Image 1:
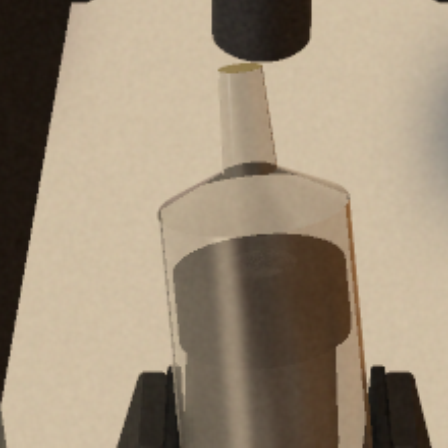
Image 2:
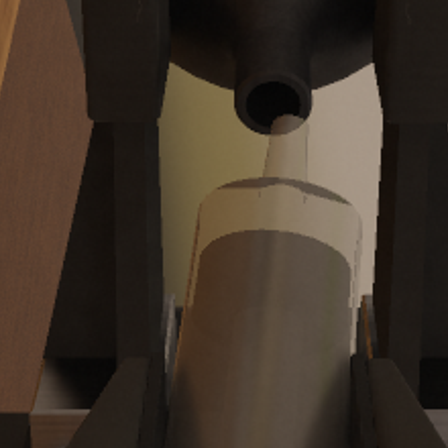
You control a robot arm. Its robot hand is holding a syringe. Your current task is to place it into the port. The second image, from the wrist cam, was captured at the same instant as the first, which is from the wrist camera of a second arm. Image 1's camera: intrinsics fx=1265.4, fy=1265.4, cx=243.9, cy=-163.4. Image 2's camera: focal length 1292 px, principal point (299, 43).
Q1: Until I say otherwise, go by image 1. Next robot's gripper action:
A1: Tilt the syringe's tail end 6° to the left and 22° further from the camera, pivoting on its tip. Move the syringe 1.9 mm to the right and 1.1 mm further from the camera. Then guide it straight in.
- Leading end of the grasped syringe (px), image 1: (240, 67)
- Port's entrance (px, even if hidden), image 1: (261, 37)
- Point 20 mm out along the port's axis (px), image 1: (260, 217)
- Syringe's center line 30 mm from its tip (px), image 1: (272, 402)
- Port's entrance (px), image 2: (273, 104)
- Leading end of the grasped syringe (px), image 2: (290, 125)
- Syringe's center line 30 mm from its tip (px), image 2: (262, 385)
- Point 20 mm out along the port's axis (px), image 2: (274, 215)
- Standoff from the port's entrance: 2.5 mm
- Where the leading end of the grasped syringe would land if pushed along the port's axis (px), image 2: (290, 113)
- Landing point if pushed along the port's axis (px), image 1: (240, 43)
